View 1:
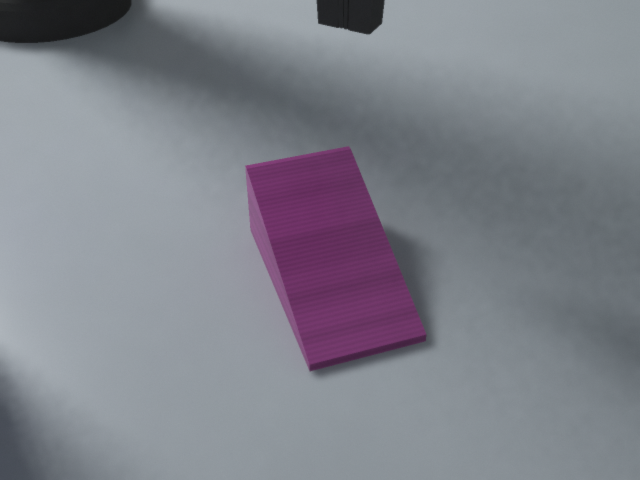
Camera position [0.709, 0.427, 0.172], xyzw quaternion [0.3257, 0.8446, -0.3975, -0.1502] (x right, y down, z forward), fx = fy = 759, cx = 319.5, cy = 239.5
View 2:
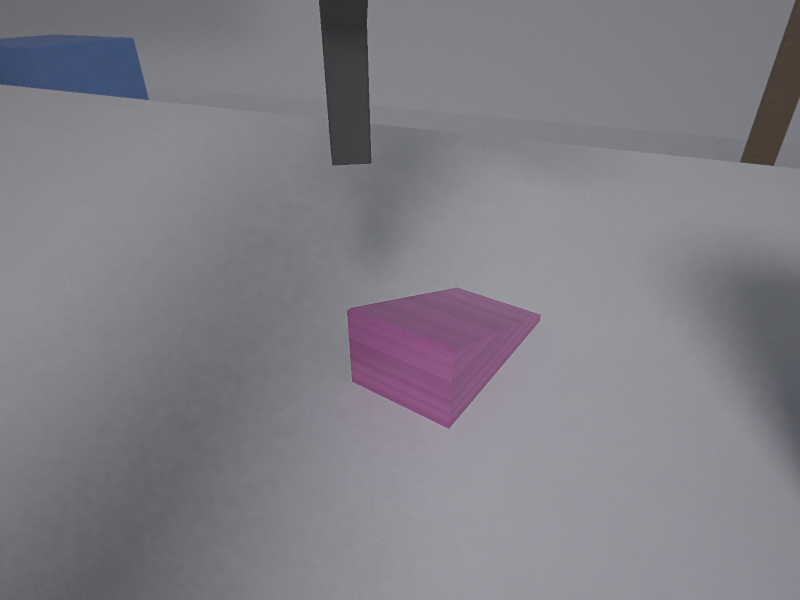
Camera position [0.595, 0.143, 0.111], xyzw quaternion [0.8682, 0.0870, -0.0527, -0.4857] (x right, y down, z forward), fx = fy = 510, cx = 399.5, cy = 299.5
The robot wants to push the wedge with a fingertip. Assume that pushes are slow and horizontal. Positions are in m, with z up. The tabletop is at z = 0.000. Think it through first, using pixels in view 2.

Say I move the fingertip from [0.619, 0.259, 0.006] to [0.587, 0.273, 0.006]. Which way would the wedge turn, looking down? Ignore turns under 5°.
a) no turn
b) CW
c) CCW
Center of mass: [440, 339]
Path: [564, 412] to [459, 368]
Looking along the push, its line passes 0.005 m left of the center of mass.
Pushing on the left turns it clockwise.
Answer: b
